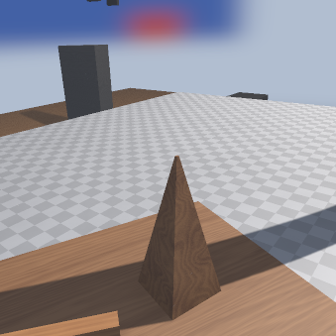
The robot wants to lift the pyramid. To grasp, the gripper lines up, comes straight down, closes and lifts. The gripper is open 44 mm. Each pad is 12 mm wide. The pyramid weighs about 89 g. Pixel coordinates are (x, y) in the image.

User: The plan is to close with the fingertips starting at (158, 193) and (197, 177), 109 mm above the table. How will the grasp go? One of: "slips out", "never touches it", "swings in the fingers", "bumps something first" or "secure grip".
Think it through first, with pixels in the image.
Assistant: Way in: clear.
The fingers overlap it by 24 mm from their tips.
Width at the pads: 12 mm
Once gripped, the pads press on it about 10° from head-on.
Weight: about 89 g
Center of mass: (178, 256), 2 mm horizontally from the middle of where it's gripped
The pads can hold that.
Answer: secure grip
